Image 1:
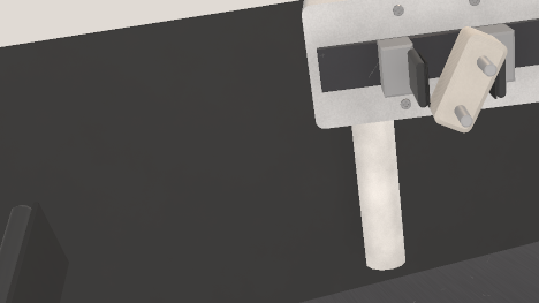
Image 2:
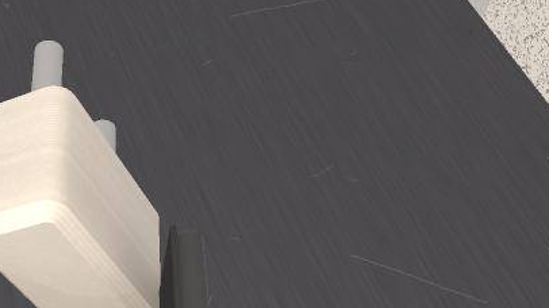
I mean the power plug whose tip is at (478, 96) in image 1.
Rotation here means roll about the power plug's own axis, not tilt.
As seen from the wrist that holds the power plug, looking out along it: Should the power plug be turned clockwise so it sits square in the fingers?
Yes
